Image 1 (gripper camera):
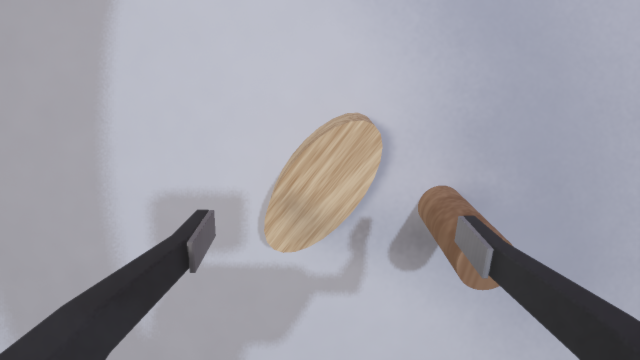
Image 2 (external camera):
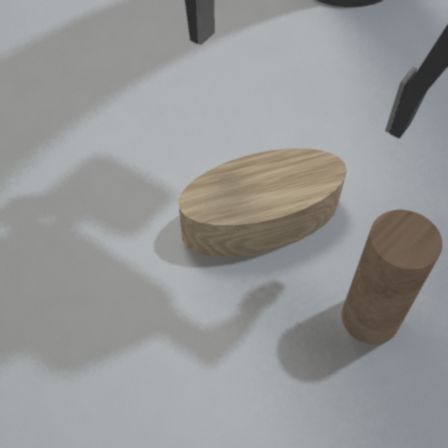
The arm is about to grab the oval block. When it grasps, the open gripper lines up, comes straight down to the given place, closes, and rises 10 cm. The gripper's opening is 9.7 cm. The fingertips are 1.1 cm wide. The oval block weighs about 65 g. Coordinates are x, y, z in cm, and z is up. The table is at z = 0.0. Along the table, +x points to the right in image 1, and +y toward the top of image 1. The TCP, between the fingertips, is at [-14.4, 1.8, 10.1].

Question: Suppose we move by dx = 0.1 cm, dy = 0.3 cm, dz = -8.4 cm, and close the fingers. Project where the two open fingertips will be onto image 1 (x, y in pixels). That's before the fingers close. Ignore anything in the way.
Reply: [250, 159] and [409, 163]

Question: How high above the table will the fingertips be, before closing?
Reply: 1.6 cm

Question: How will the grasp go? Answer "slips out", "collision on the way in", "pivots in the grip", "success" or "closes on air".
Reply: success
